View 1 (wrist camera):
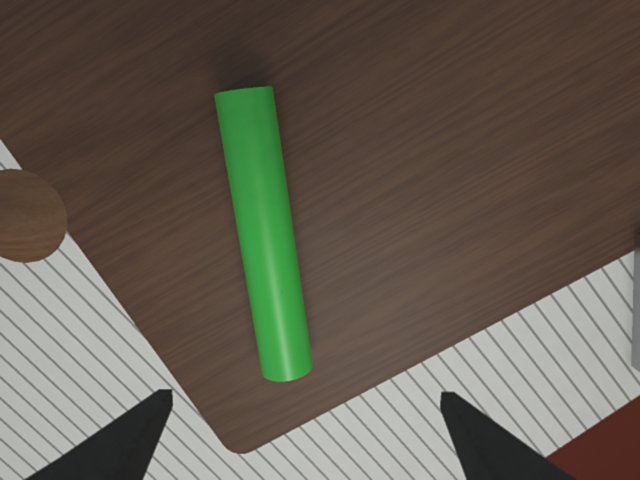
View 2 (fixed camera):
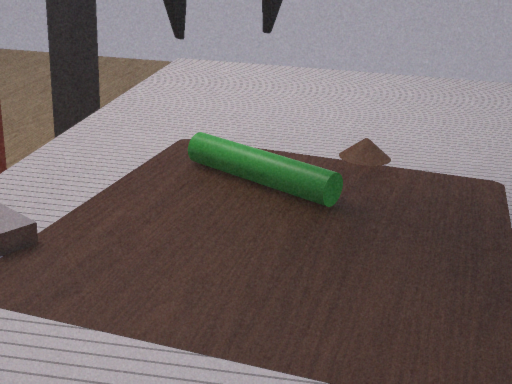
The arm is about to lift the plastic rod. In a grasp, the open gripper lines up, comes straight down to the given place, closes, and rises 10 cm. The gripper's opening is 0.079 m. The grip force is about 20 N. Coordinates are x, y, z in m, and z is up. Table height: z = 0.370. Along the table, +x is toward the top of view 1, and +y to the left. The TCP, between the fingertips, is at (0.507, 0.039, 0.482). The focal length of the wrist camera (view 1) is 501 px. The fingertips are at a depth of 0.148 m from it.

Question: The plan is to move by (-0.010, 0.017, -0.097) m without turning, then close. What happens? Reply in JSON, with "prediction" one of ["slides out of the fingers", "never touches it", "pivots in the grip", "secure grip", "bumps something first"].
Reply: {"prediction": "secure grip"}
